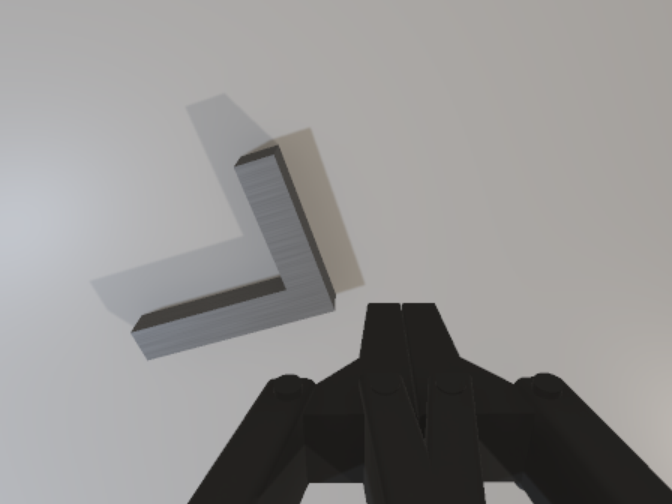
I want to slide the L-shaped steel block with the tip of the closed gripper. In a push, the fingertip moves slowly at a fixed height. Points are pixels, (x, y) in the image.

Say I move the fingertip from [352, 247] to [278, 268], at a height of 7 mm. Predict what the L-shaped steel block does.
It slides along with almost no turn.
